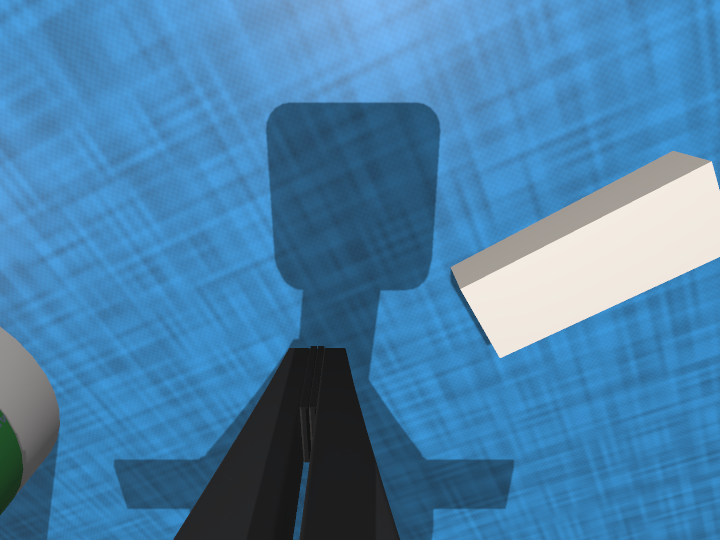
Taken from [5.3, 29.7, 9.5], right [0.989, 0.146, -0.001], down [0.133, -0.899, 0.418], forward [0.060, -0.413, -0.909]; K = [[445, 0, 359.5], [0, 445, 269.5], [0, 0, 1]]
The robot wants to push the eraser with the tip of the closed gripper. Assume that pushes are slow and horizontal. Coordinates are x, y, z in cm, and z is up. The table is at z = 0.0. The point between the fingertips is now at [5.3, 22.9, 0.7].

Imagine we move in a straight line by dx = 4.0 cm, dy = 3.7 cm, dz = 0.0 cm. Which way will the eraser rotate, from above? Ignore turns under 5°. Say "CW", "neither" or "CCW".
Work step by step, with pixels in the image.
The push goes from [318, 370] to [524, 252].
In the image, it goes mostly right.
The center of mass is at [582, 259].
The push's line passes above the center of mass.
Pushing right, above the center of mass, turns it clockwise.
Answer: CW
